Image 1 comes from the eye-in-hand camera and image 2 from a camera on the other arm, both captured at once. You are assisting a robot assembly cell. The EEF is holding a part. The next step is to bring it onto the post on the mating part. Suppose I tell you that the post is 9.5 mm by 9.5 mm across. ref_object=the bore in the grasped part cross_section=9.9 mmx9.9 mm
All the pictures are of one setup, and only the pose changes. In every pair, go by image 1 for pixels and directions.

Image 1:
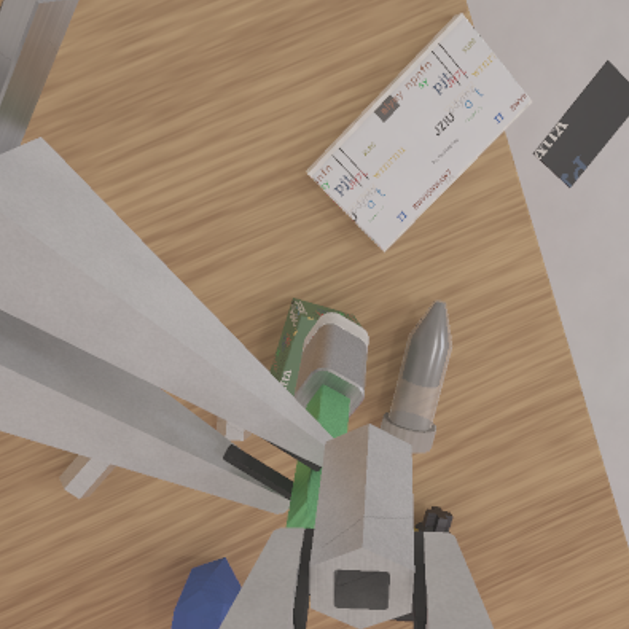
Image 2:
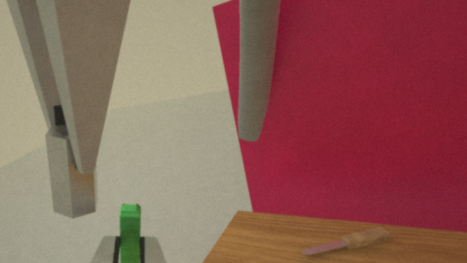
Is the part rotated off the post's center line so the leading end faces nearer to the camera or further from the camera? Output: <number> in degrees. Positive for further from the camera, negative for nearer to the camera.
0
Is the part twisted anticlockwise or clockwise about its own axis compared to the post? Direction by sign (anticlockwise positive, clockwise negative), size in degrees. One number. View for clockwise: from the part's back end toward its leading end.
+32
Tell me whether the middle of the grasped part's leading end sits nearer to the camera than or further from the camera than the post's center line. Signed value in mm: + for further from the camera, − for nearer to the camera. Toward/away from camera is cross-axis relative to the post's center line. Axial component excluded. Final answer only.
-22
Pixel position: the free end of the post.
(311, 529)

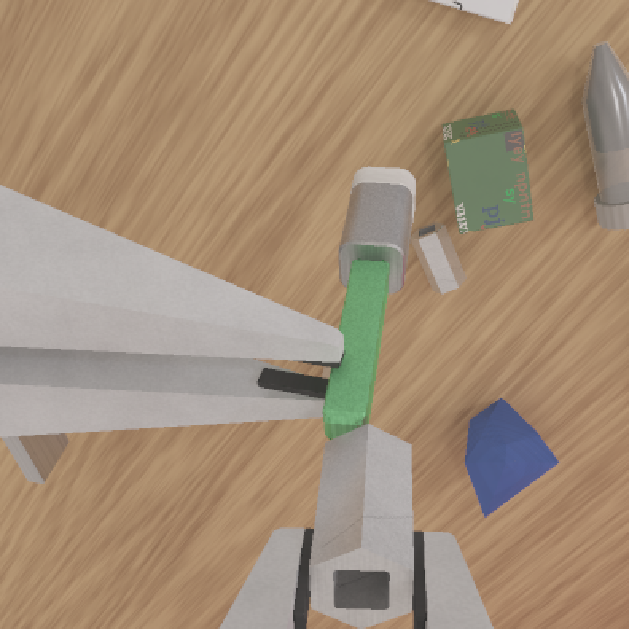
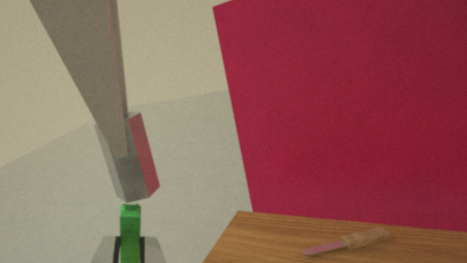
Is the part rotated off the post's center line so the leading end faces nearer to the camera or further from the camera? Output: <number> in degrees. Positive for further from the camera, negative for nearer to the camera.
+16
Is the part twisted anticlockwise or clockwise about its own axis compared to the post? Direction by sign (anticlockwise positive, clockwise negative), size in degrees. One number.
0
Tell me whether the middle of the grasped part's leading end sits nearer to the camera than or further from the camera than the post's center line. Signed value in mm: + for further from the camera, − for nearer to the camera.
+3
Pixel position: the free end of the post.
(344, 432)

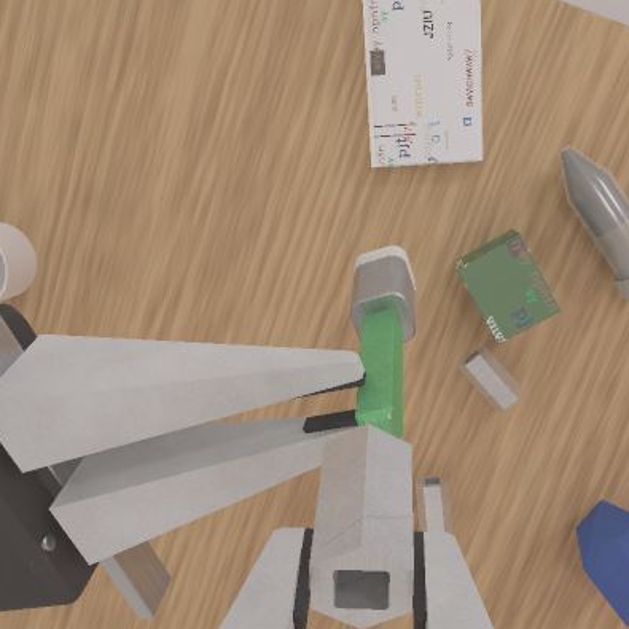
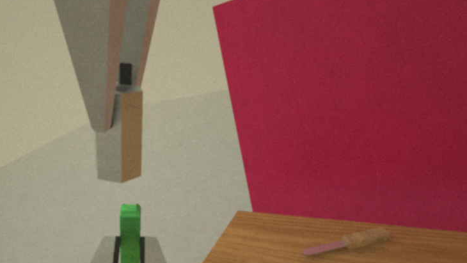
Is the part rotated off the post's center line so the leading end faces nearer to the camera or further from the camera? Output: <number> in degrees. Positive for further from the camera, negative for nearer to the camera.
0
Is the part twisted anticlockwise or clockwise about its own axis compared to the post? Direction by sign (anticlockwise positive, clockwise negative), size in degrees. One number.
-18
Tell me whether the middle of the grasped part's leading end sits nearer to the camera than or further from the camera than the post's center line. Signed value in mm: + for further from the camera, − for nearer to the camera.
-5
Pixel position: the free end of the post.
(379, 431)

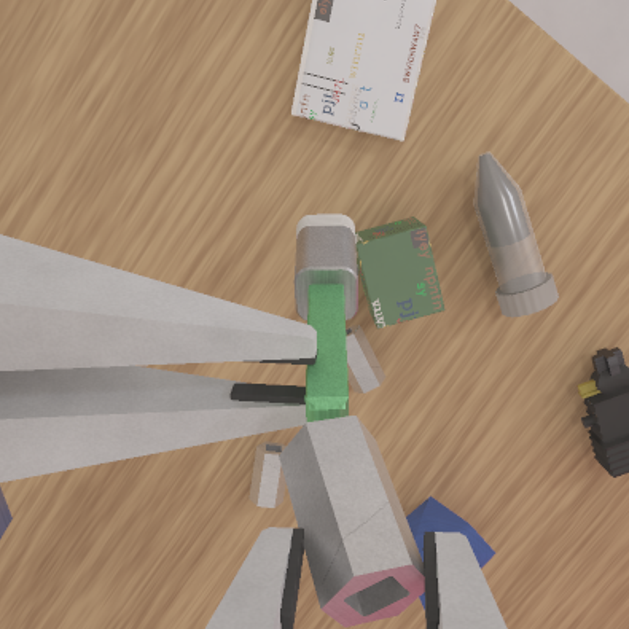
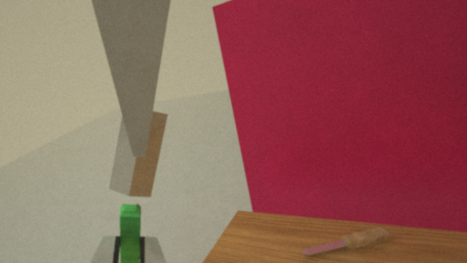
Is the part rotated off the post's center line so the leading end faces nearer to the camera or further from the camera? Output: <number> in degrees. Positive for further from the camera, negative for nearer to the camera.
-10
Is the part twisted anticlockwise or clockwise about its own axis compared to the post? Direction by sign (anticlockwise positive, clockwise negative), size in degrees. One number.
+26
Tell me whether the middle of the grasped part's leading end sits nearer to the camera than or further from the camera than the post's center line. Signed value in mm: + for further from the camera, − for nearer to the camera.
0
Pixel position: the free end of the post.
(327, 419)

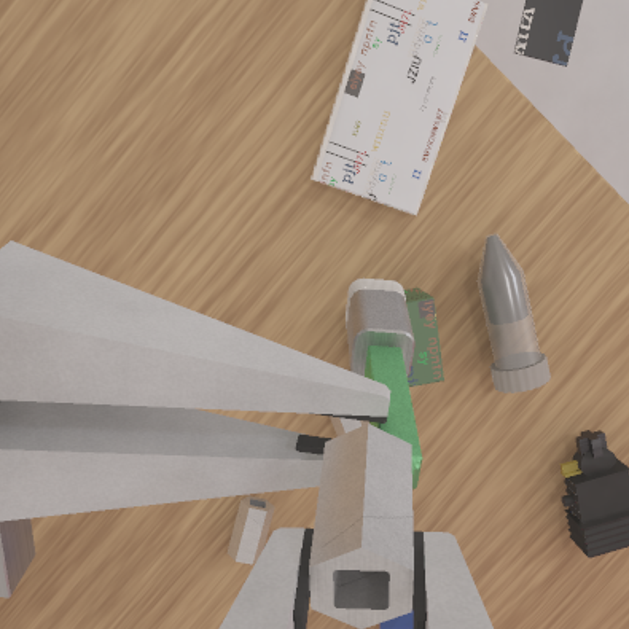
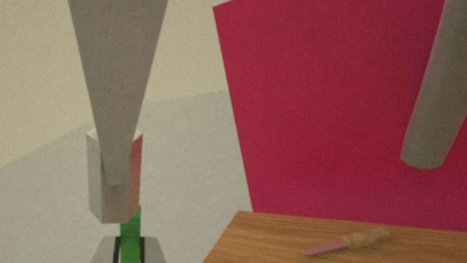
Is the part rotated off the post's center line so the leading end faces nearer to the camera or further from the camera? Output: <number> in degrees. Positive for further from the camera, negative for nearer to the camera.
-1
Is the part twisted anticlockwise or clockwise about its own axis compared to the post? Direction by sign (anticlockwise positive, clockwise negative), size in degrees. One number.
+6
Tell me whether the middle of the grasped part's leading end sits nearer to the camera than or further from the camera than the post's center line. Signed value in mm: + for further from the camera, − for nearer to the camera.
-8
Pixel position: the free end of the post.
(400, 477)

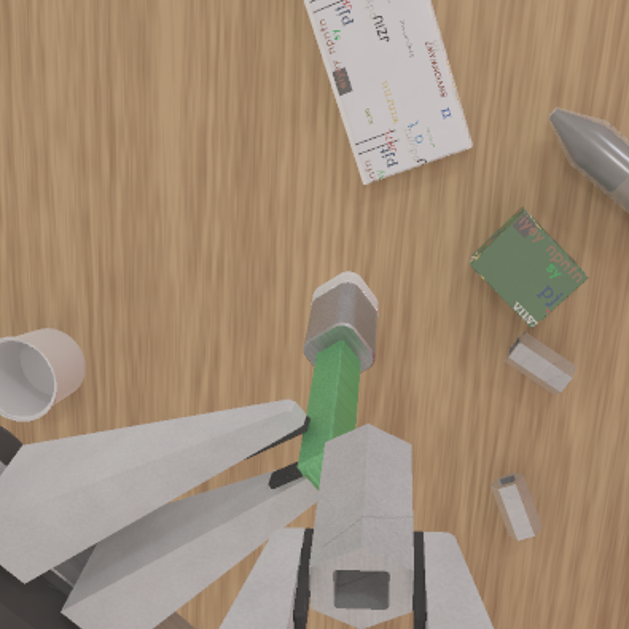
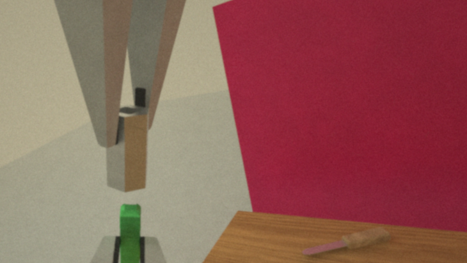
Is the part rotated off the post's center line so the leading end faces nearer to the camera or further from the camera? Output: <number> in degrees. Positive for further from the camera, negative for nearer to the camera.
0
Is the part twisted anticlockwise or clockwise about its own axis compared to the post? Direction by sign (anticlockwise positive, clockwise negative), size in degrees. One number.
-34
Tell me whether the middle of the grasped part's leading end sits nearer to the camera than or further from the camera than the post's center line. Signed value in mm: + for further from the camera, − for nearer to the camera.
-10
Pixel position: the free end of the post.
(324, 476)
